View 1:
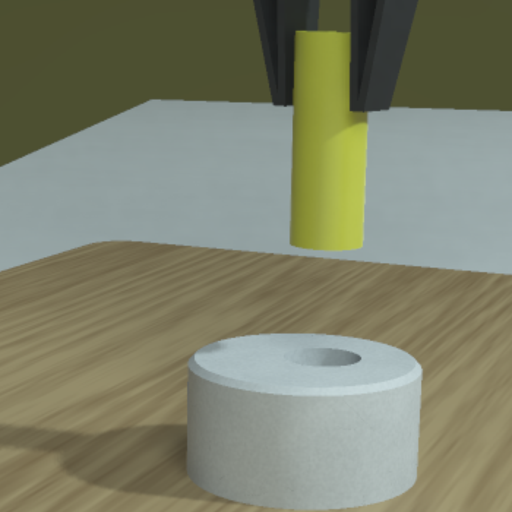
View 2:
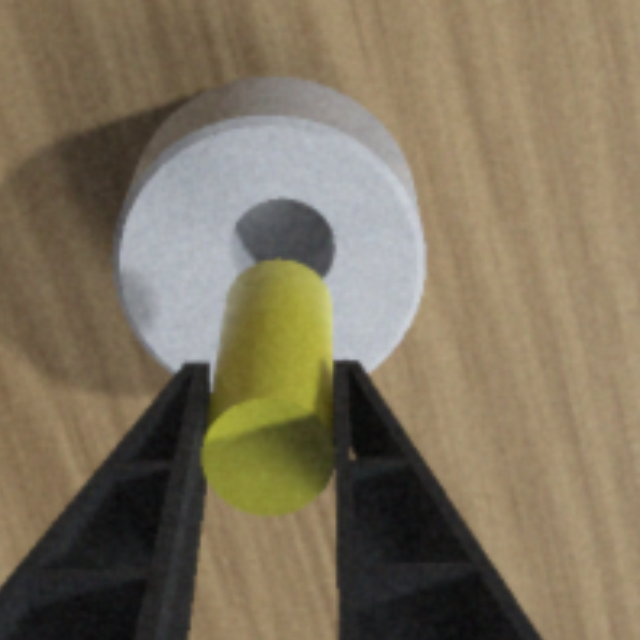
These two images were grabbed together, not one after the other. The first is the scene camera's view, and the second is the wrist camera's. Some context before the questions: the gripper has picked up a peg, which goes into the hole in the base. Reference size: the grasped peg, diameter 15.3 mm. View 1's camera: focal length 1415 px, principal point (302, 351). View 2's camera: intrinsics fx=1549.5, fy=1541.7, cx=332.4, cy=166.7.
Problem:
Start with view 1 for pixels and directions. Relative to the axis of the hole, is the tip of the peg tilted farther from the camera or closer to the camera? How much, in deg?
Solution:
0°
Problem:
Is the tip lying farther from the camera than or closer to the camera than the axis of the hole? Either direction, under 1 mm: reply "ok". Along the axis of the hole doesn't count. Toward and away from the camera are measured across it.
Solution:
ok
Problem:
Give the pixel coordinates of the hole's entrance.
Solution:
(322, 357)
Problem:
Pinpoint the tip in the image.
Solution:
(326, 244)
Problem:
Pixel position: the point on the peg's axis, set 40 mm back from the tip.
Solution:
(332, 47)
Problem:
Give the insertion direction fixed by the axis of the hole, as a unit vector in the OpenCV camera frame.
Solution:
[-0.03, 0.97, 0.24]
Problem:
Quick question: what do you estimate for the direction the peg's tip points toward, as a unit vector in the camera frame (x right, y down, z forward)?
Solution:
[-0.03, 0.97, 0.24]
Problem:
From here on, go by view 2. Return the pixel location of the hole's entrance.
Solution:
(282, 248)
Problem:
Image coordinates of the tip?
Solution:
(278, 309)
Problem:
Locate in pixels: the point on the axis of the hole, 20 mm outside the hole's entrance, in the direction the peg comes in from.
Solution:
(279, 298)
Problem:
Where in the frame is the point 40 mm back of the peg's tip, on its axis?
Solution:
(269, 445)
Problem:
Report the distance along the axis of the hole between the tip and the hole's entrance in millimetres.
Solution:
24 mm
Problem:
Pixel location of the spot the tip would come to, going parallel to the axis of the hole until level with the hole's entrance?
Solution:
(282, 248)
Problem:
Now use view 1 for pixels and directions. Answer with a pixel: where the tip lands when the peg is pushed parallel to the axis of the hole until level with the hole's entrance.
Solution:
(322, 357)
